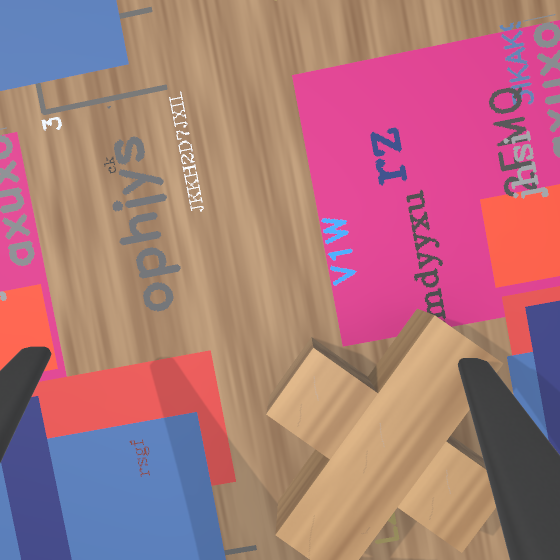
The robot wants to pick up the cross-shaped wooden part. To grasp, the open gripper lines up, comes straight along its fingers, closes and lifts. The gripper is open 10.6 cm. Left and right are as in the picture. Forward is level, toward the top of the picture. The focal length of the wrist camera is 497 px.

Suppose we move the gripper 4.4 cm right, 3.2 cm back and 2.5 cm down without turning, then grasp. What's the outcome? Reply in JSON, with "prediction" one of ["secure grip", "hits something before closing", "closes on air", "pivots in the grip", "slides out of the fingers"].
{"prediction": "secure grip"}

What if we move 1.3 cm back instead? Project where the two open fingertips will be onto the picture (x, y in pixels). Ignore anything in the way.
[51, 400] and [457, 412]

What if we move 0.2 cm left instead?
[42, 351] and [449, 362]

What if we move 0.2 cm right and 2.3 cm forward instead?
[54, 263] and [465, 272]

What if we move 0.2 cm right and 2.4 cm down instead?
[97, 337] and [440, 346]
